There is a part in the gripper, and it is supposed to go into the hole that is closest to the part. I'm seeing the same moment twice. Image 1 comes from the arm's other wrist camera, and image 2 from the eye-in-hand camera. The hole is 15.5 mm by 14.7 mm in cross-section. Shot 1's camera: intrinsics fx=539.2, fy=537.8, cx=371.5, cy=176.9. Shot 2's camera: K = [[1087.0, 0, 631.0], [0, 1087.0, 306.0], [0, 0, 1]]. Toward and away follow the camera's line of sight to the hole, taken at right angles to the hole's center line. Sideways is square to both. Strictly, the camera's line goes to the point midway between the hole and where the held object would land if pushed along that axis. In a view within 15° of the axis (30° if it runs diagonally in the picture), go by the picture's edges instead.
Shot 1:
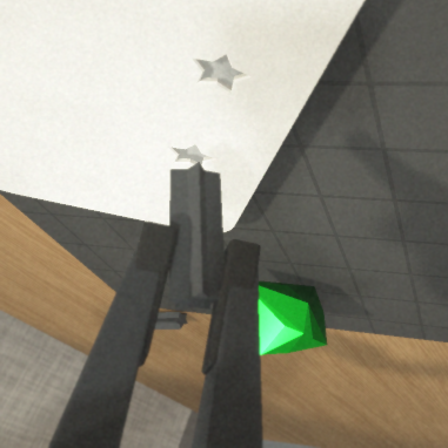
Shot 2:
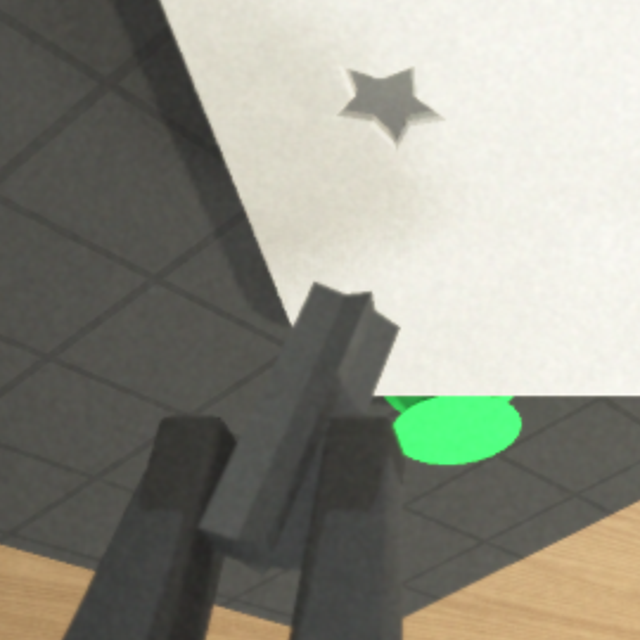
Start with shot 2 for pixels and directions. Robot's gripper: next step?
Swing the part's tail end 10° right and 6° closer to the camera, pivoting on its tip. Shift the part 1.2 mm left and 1.7 mm closer to the camera. Then push it straight in.
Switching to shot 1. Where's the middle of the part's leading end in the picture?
(194, 175)
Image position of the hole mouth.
(220, 73)
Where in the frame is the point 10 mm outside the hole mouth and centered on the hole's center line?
(213, 99)
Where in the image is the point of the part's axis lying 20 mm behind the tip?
(195, 247)
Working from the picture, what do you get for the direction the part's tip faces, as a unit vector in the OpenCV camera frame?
[-0.18, -0.85, 0.49]
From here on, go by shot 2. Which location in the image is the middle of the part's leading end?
(351, 310)
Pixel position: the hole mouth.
(385, 105)
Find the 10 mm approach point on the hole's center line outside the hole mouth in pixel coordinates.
(375, 152)
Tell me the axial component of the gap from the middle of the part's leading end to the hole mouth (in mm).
36.9
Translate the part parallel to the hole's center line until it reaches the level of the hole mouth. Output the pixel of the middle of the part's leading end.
(391, 115)
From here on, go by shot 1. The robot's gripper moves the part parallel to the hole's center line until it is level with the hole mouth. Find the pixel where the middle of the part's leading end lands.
(219, 68)
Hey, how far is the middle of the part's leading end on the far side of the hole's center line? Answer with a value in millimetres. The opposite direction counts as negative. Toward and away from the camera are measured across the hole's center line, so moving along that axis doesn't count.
-2.0
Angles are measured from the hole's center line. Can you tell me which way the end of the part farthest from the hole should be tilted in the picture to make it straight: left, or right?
Left
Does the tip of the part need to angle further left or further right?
Further right
